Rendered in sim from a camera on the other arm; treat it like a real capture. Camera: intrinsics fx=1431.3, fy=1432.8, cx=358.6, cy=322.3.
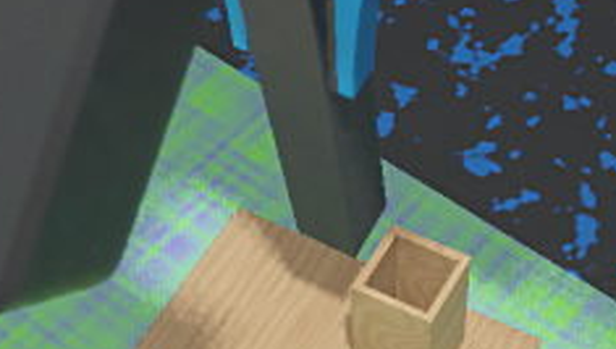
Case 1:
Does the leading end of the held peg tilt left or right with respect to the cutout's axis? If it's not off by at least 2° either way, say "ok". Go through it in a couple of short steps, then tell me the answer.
Leading end at (342, 218)
50 mm back along its center line: (319, 94)
If it were straight, that would be at (335, 50)
The difference has a component of 15.7 px left
At about 5.62 px/mm, that's 15.7 / 5.62 = 2.8 mm
Its upper end leans asin(2.8 / 50) = 3° that way, so its leading end points right
Final answer: Right
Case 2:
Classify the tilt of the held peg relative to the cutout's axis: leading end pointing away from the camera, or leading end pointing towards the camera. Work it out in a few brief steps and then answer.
If it were straight, the held peg would be seen about 37° from end-on
It's seen about 26° from end-on
Its upper end leans 37 - 26 = 11° towards the camera, so its leading end points away from the camera
Final answer: Away
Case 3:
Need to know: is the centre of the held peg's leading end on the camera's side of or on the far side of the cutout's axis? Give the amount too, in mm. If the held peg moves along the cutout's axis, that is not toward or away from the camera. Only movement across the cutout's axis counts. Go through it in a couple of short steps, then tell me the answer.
Leading end at (342, 218), cutout at (411, 272)
Gap along the axis ≈ 8.0 mm
Pushed straight in, it lands at (343, 241)
Its miss has a component of 31.5 px away from the camera
Scale that way ≈ 3.85 px/mm
Offset = 31.5 / 3.85 = 8.2 mm
Final answer: 8.2 mm to the far side
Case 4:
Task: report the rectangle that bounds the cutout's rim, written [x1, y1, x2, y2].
[363, 233, 459, 312]
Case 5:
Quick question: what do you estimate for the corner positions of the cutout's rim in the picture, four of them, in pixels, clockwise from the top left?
(396, 233), (459, 260), (426, 312), (363, 284)
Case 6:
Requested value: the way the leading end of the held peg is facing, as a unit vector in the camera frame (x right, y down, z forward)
[0.07, 0.37, 0.93]
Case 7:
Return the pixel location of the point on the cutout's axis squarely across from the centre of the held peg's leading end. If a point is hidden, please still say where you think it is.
(412, 249)
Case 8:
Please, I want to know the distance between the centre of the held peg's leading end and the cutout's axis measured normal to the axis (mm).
16.5
